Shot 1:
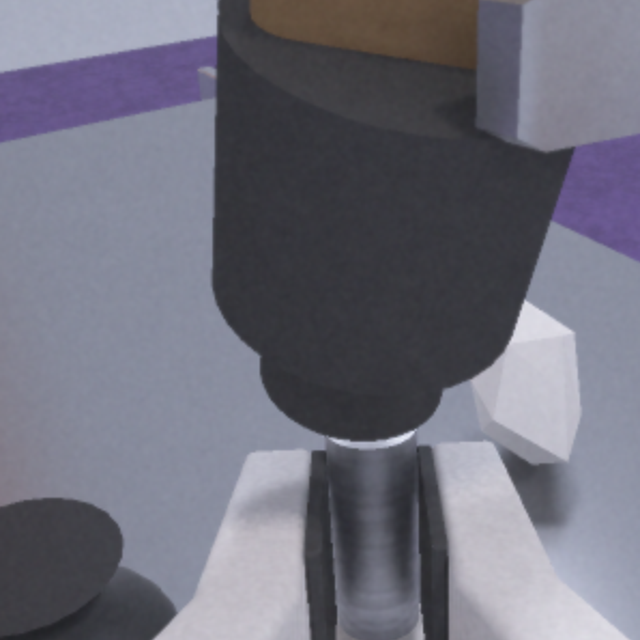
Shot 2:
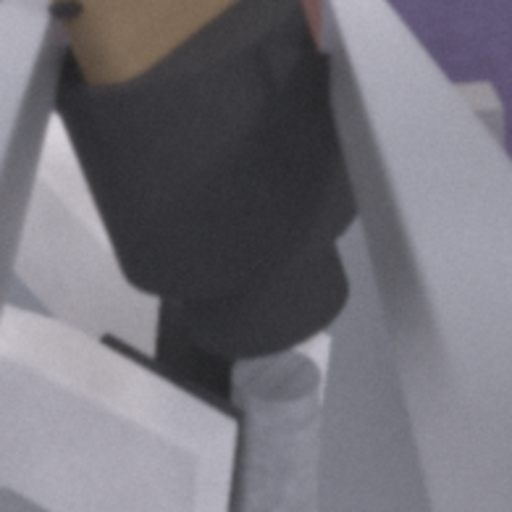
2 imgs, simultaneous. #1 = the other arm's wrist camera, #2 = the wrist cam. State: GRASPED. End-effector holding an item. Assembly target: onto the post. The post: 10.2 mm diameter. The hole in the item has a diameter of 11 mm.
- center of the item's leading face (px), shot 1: (352, 375)
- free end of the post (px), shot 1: (370, 423)
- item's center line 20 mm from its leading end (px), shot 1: (381, 208)
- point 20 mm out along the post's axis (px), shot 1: (362, 244)
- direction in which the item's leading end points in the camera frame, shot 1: [-0.19, 0.67, 0.72]
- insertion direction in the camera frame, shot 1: [0.00, 0.85, 0.53]
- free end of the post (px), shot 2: (276, 373)
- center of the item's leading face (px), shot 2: (271, 309)
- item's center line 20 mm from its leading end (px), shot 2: (215, 155)
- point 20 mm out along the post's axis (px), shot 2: (280, 217)
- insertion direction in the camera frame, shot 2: [0.00, 0.95, 0.32]
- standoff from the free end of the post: 6.9 mm
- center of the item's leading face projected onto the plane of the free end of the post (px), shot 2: (270, 360)
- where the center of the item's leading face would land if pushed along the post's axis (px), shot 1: (356, 433)
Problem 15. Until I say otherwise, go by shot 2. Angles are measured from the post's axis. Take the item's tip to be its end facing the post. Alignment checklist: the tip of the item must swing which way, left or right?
left
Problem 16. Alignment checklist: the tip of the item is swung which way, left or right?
right
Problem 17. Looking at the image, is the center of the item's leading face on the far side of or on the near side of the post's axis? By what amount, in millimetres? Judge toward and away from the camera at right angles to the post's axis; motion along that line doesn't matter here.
2.4 mm to the far side
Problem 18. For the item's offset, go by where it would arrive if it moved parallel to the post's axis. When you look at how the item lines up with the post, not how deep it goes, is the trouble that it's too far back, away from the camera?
Yes
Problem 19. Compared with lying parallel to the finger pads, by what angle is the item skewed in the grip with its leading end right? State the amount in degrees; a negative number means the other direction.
+19
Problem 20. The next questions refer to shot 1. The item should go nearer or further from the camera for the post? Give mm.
Further, 1.9 mm.
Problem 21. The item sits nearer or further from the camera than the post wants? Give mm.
Nearer, 1.9 mm.
